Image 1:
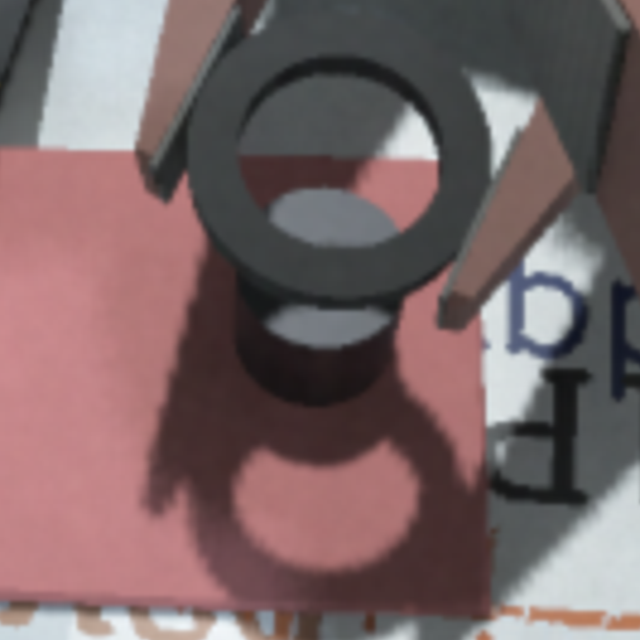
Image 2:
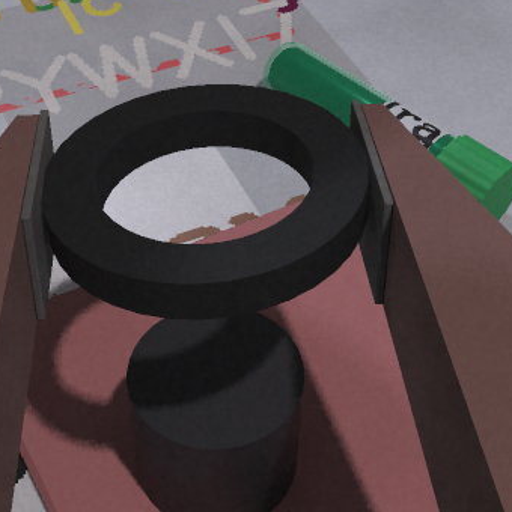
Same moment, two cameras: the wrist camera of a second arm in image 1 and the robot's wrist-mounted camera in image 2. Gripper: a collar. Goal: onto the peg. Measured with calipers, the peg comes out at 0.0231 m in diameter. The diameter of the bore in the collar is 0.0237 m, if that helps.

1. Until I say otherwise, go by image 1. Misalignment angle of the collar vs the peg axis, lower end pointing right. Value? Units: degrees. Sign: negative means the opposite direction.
-1

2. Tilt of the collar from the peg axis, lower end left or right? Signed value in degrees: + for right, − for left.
-1

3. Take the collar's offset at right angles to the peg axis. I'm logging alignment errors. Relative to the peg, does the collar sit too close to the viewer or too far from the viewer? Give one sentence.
It sits too close to the viewer.

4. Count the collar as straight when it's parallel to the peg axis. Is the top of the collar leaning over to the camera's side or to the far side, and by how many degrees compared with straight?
To the camera's side, 7 degrees.

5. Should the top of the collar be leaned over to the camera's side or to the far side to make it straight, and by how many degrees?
To the far side, 7 degrees.
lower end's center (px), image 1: (337, 166)
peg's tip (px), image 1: (323, 265)
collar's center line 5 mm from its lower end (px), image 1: (341, 149)
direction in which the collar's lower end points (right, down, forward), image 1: [0.04, 0.41, 0.91]
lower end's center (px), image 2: (208, 209)
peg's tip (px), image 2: (215, 372)
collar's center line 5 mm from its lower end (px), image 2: (204, 172)
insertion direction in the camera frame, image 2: [-0.02, 0.69, 0.73]
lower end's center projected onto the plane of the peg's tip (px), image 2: (210, 364)
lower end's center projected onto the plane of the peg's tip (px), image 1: (323, 275)
